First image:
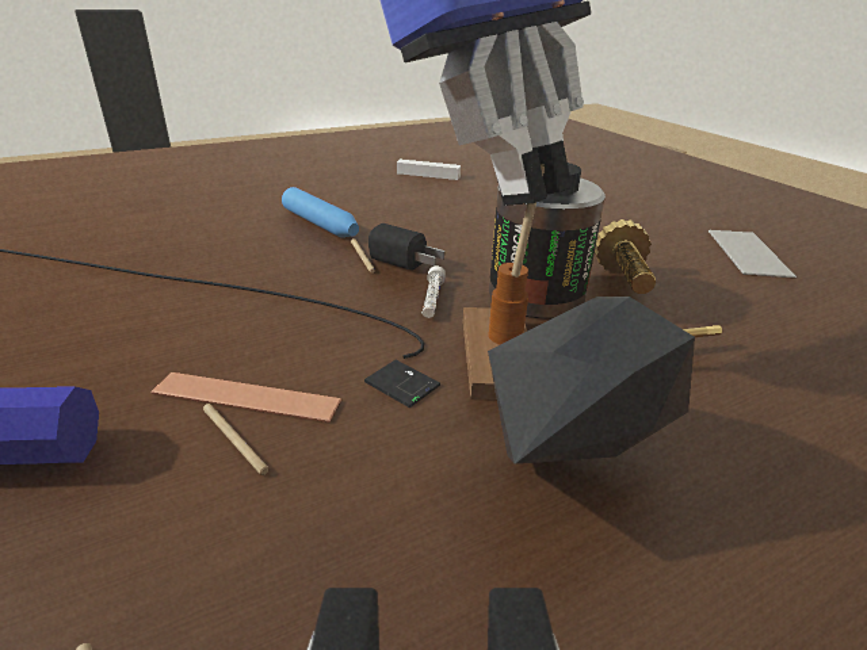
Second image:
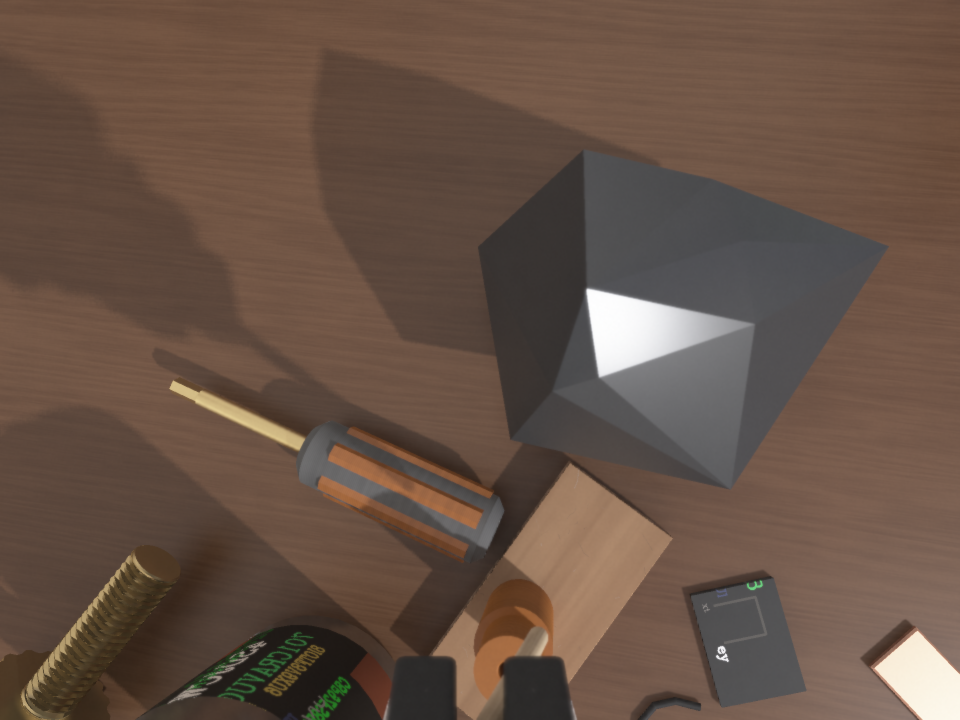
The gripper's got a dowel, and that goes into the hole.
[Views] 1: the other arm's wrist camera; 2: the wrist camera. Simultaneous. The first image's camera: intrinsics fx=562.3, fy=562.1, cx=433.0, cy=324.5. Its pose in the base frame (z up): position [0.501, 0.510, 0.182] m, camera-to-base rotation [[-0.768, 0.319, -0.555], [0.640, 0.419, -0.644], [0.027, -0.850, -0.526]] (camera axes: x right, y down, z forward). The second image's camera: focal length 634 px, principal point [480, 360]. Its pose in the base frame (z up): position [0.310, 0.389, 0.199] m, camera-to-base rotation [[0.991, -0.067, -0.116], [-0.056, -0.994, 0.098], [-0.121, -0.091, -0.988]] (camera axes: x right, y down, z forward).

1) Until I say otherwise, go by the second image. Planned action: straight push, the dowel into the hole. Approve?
No. Swing the dowel's back end 9° to the right, pivoting on its tip. Shift the dowel 5.5 mm to the left and 9.5 mm further from the camera. Then push it straight in.
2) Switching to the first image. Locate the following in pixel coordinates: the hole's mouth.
[513, 269]
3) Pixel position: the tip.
[515, 275]
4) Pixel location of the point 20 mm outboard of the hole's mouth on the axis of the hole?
[517, 233]
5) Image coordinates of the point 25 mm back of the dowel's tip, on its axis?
[526, 228]
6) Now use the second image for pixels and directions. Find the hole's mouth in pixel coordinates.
[508, 672]
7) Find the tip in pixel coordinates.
[538, 635]
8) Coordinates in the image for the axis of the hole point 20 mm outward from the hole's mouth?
[500, 713]
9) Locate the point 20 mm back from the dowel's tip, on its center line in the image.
[519, 671]
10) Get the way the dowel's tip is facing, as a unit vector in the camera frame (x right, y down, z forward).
[0.27, 0.08, 0.96]
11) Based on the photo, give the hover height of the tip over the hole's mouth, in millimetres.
1.7
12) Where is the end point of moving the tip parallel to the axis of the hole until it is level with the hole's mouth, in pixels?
[539, 633]
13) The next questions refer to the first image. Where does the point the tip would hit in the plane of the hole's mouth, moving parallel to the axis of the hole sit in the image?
[514, 278]
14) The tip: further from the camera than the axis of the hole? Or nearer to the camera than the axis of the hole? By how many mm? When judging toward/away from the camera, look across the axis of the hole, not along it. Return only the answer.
10.9 mm nearer
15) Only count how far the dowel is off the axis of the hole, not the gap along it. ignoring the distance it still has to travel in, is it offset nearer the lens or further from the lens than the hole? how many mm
nearer the lens, 10.9 mm
